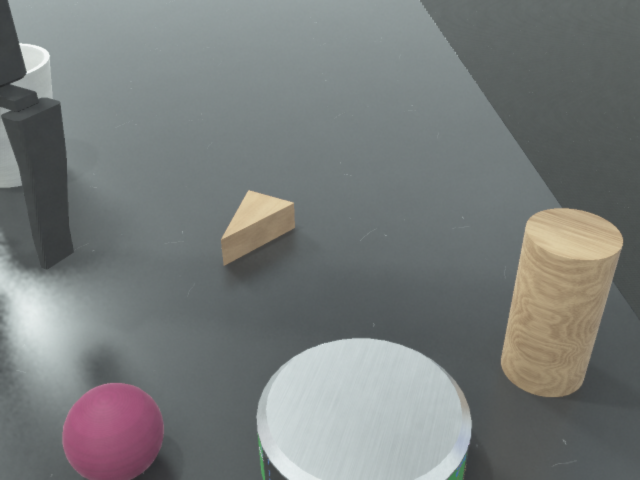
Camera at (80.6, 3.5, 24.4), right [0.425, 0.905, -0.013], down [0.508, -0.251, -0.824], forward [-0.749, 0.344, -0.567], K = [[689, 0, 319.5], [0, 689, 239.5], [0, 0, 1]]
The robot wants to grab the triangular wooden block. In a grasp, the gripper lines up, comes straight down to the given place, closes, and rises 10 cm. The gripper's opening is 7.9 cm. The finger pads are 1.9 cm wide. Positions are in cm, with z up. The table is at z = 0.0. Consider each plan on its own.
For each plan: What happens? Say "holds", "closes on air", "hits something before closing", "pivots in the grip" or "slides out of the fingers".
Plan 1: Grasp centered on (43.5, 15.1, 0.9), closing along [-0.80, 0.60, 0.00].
hits something before closing
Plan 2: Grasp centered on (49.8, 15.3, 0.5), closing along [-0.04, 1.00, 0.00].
closes on air
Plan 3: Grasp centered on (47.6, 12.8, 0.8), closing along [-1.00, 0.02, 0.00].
holds
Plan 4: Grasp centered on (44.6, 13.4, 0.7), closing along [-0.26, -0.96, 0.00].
hits something before closing
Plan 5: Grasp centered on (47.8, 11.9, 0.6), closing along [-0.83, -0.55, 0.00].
holds
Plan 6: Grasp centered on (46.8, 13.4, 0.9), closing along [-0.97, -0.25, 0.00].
holds
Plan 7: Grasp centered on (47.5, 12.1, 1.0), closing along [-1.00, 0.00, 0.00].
holds
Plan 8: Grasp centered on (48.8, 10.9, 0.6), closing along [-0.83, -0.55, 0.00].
closes on air
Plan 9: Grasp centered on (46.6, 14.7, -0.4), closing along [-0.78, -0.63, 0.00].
hits something before closing
